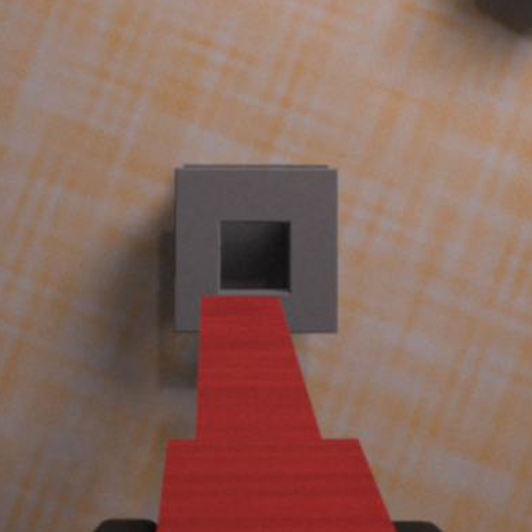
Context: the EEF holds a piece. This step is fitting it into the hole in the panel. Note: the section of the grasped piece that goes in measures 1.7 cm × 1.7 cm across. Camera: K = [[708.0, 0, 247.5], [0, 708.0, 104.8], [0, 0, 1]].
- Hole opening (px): (254, 257)
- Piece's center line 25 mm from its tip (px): (244, 383)
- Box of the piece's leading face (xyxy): [199, 295, 278, 372]
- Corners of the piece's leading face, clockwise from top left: (200, 295), (278, 296), (276, 372), (199, 372)
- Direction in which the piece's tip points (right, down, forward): [-0.05, -0.04, 1.00]
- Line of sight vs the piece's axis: 21 degrees
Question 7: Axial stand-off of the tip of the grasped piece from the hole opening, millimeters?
Hard to tell from nearly end-on: probably 19 to 39 mm. A side view would settle it.
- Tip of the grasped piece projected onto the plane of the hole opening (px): (240, 307)
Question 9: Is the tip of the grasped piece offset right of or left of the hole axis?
Left
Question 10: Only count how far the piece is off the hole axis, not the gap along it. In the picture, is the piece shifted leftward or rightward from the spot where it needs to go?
It's shifted leftward.
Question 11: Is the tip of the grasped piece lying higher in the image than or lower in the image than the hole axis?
Lower
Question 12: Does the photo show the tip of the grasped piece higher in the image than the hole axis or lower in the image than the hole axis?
Lower
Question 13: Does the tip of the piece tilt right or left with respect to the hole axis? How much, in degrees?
3 degrees left
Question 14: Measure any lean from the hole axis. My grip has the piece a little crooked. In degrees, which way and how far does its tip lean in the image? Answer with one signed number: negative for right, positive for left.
3°
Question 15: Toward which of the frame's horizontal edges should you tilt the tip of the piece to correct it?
Toward the bottom edge
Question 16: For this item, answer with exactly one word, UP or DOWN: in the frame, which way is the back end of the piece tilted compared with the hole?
DOWN
